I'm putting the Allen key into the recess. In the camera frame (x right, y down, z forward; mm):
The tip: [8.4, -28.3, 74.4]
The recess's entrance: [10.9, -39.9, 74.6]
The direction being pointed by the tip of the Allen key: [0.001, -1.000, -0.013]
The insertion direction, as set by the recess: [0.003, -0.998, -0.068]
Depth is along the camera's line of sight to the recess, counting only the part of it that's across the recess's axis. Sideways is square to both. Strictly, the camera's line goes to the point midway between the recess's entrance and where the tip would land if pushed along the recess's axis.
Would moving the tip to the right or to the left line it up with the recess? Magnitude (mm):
2.4 mm right

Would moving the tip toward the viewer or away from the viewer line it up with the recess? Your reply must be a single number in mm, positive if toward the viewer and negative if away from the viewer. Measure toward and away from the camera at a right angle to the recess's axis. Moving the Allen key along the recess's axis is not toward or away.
-1.3

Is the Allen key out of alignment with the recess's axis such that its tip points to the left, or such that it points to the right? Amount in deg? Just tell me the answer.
1 deg left
